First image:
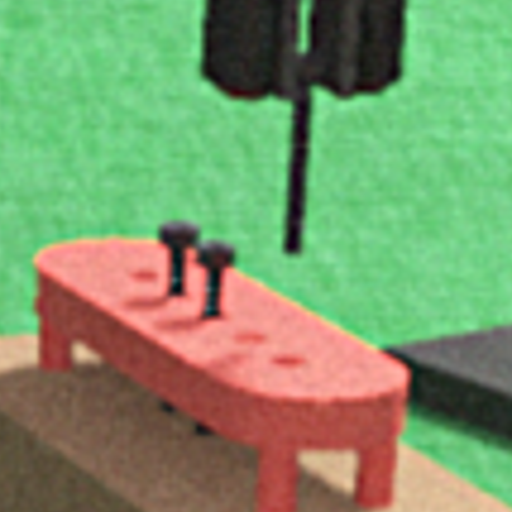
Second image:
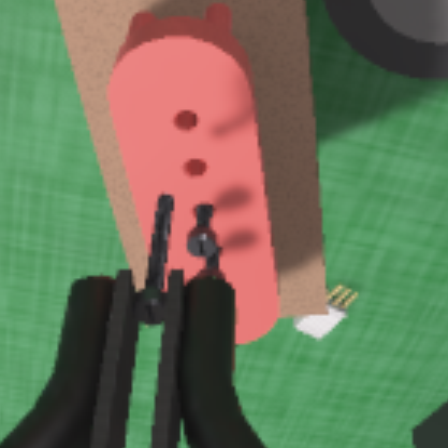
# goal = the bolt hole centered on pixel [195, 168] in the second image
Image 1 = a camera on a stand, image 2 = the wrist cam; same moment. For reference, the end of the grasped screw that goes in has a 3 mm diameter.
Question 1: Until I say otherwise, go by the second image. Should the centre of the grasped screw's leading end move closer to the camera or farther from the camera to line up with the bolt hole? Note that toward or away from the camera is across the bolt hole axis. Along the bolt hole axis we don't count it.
farther
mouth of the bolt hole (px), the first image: [248, 337]
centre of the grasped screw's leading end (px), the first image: [292, 253]
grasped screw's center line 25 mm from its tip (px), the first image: [304, 63]
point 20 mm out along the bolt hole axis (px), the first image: [257, 188]
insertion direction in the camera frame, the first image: [0.00, 0.95, 0.30]
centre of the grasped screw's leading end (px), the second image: [166, 198]
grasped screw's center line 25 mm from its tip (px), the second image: [151, 309]
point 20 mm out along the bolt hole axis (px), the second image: [188, 245]
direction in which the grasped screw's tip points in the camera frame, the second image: [0.00, -0.72, 0.69]
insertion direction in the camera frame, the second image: [0.00, -0.72, 0.69]
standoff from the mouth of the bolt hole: 11.9 mm
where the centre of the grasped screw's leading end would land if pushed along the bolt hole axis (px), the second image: [172, 155]
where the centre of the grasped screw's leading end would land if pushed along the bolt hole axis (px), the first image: [287, 342]
